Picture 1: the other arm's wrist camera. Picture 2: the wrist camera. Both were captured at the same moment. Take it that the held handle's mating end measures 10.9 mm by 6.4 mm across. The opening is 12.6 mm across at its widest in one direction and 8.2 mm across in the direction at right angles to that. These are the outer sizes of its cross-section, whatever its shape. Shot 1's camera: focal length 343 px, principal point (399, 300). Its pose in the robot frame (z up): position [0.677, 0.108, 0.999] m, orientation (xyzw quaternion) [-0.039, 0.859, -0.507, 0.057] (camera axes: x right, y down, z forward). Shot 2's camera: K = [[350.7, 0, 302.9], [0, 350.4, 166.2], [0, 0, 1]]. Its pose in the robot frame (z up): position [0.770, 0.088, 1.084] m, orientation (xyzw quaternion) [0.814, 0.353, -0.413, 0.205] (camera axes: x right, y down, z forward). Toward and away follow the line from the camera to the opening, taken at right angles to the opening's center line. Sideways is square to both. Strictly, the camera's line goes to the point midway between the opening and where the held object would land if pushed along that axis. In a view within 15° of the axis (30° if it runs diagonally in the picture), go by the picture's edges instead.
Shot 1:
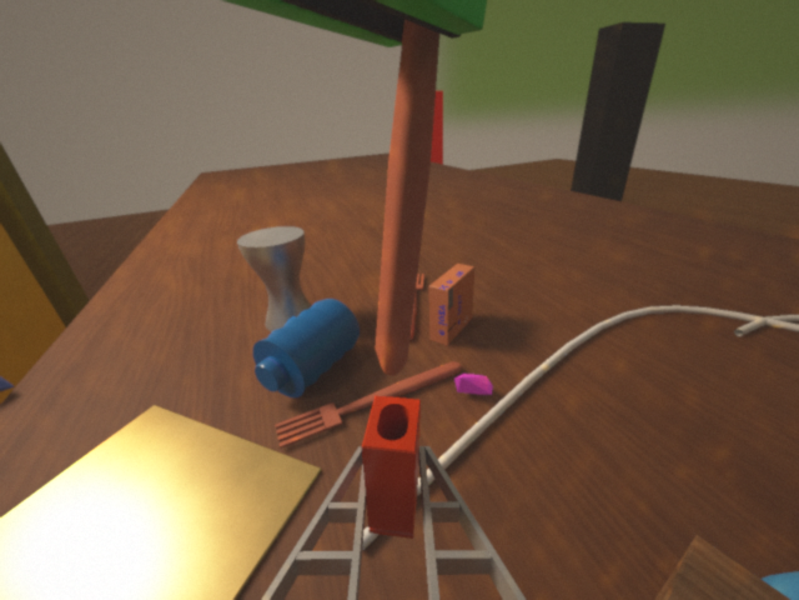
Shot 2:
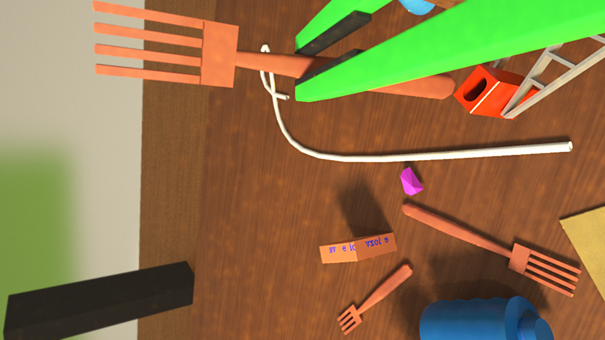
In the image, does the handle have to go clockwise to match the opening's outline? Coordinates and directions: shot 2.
Yes.
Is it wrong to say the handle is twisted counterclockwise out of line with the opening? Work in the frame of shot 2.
No
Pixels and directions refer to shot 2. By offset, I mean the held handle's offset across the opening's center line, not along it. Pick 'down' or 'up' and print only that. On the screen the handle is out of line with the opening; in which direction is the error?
down
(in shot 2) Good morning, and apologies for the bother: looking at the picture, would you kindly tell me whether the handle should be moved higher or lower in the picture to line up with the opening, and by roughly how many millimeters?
Higher, by 1.4 mm
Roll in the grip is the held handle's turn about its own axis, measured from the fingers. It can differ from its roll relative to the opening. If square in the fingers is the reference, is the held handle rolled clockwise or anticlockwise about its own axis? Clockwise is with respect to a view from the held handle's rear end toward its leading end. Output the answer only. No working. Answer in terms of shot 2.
Clockwise
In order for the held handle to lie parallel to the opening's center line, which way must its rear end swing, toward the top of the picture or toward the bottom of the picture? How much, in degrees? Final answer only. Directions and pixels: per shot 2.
Up, 2 degrees
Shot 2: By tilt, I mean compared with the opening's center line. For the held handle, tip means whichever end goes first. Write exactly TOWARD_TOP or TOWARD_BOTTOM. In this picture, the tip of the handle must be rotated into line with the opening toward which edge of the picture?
TOWARD_BOTTOM
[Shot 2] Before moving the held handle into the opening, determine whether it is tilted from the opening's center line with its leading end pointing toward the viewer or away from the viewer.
Toward
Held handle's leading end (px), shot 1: (389, 367)
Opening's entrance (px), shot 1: (393, 420)
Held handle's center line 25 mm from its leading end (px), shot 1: (398, 272)
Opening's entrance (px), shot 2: (474, 88)
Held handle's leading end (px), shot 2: (450, 87)
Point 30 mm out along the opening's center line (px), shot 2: (432, 80)
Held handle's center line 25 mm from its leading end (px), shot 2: (406, 81)
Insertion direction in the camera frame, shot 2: [0.84, 0.00, 0.54]
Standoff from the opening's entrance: 0.0173 m
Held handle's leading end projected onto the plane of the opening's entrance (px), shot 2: (473, 91)
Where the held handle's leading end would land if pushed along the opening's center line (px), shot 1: (390, 417)
